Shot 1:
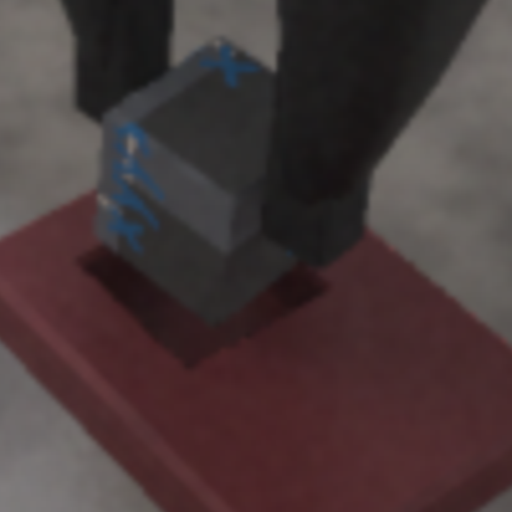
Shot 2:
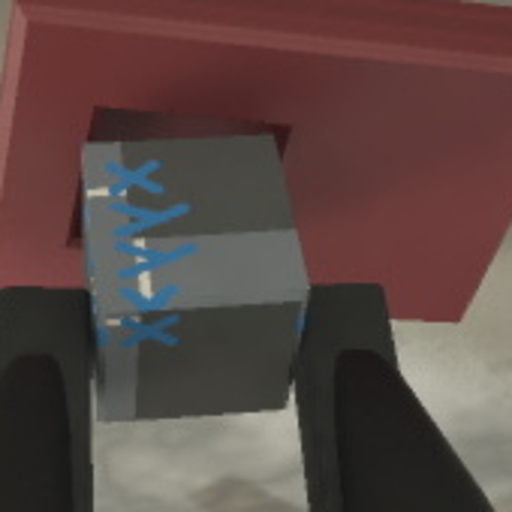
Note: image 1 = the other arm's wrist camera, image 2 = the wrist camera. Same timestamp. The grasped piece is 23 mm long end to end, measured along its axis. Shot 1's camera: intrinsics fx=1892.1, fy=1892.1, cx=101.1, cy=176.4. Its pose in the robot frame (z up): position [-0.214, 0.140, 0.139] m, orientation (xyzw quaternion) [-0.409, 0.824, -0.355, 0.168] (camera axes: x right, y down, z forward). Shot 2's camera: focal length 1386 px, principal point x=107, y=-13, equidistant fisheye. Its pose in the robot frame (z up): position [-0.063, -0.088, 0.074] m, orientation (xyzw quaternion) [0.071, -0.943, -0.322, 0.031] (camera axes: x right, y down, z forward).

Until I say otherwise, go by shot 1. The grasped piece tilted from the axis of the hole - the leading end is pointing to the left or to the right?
Left
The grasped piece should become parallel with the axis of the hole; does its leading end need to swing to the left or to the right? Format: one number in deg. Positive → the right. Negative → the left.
3
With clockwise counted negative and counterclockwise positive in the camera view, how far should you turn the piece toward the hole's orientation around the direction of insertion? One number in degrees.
-8°
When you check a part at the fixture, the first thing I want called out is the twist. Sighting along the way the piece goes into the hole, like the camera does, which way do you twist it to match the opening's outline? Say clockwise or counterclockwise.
clockwise
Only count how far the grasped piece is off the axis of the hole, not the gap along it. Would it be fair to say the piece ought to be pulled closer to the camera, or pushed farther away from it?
pulled
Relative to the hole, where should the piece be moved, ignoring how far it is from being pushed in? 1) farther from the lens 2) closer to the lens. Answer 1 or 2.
2
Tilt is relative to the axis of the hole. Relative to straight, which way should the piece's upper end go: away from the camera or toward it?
Its upper end should go away from the camera.
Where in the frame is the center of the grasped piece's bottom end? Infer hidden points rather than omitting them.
x=208, y=242
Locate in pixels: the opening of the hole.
x=202, y=273
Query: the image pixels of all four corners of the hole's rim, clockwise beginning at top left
x=82, y=261, x=213, y=190, x=323, y=286, x=190, y=364
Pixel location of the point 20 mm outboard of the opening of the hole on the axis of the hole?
x=210, y=160
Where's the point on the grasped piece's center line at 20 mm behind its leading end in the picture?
x=224, y=133
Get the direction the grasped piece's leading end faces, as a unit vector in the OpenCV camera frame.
[-0.05, 0.68, 0.73]
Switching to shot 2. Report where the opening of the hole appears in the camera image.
x=180, y=190
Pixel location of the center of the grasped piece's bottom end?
x=173, y=199
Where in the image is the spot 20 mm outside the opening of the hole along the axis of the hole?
x=189, y=324
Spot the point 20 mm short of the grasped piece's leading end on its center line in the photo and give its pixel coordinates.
x=195, y=338
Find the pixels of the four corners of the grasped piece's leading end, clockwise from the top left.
x=89, y=143, x=264, y=134, x=249, y=249, x=88, y=258
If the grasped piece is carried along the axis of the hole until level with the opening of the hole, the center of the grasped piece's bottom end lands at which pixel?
x=172, y=177
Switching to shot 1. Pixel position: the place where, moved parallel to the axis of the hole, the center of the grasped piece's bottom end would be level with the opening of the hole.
x=207, y=261
